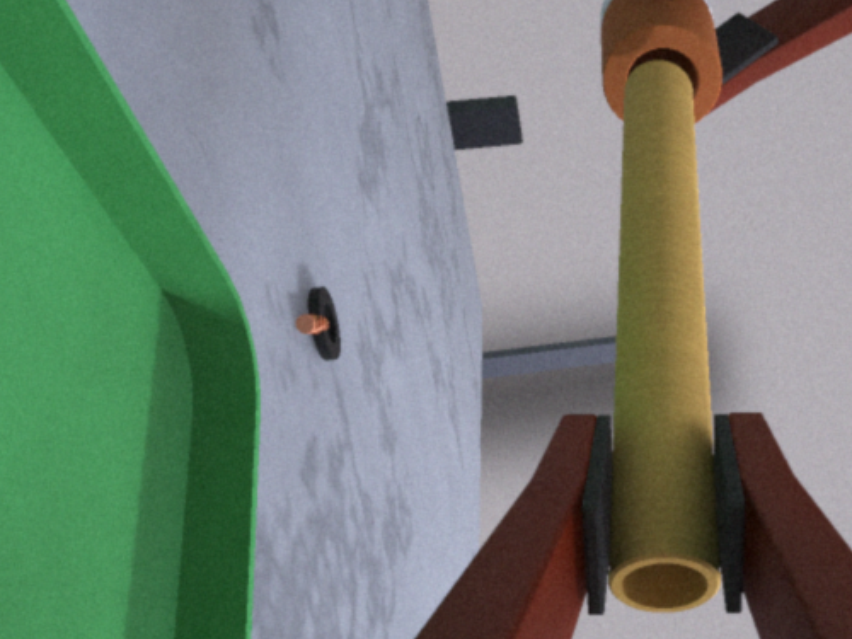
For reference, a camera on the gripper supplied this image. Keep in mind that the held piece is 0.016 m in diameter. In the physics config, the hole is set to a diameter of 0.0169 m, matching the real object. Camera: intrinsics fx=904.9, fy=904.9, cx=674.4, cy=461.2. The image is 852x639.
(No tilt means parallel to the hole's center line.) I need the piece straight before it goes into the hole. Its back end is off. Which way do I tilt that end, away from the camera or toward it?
Away from the camera.

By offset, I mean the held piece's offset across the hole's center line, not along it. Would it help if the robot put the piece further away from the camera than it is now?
Yes

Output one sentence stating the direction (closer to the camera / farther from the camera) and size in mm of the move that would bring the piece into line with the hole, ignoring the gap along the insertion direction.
Move it 1 mm farther from the camera.

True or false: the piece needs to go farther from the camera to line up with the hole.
True

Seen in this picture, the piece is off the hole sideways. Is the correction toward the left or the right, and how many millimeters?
Toward the right, 1 mm

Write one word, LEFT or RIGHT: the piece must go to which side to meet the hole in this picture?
RIGHT

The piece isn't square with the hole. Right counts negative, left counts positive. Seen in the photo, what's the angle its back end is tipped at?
2°
